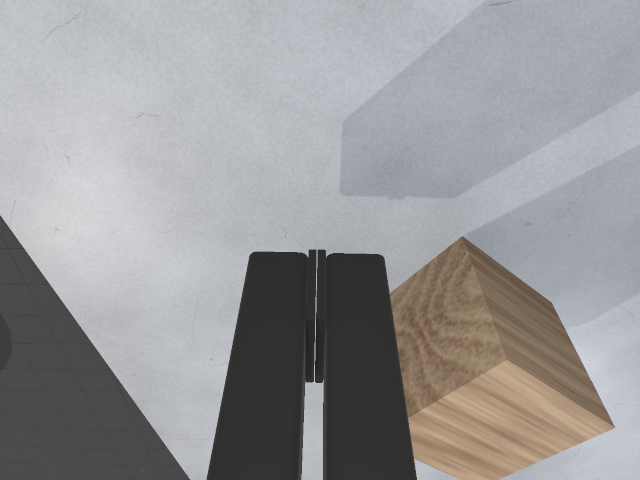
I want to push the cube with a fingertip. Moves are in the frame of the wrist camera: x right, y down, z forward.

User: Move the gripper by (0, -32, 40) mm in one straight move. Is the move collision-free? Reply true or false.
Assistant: false

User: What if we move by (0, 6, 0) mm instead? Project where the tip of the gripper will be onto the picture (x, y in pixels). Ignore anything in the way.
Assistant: (316, 307)

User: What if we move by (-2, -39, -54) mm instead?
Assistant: (292, 0)

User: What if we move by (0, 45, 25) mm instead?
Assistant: (317, 433)

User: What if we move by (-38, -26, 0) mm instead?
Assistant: (152, 168)

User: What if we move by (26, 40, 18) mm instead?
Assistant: (413, 425)
